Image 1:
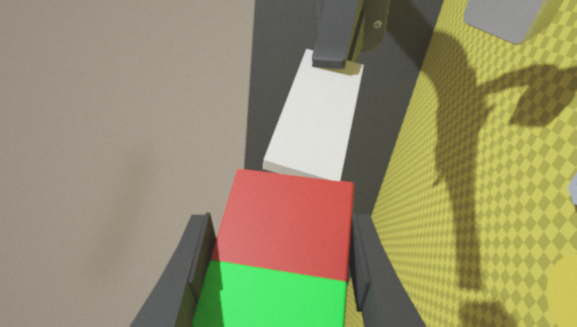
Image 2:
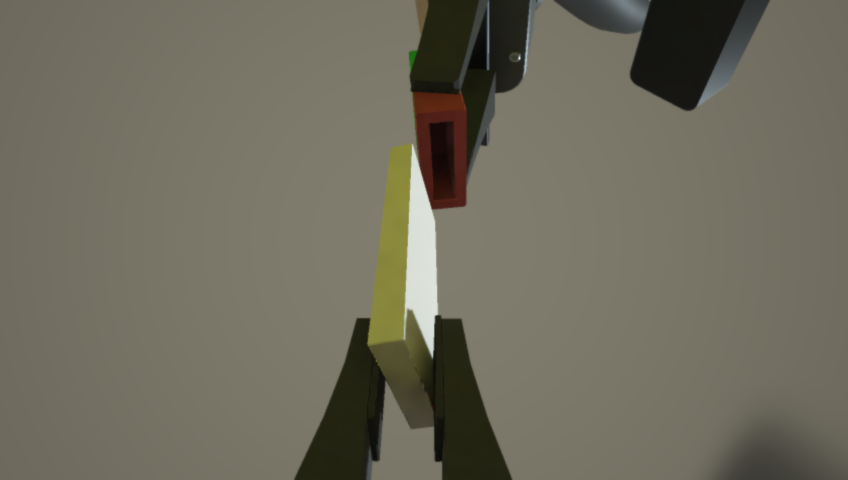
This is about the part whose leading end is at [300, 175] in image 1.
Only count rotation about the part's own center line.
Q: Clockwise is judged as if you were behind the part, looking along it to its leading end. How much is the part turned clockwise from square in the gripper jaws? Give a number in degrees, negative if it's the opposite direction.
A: -14

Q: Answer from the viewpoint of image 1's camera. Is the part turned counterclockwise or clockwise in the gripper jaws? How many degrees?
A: 14° clockwise

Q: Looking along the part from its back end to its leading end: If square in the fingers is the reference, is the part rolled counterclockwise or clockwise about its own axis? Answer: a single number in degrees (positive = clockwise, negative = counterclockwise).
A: -14
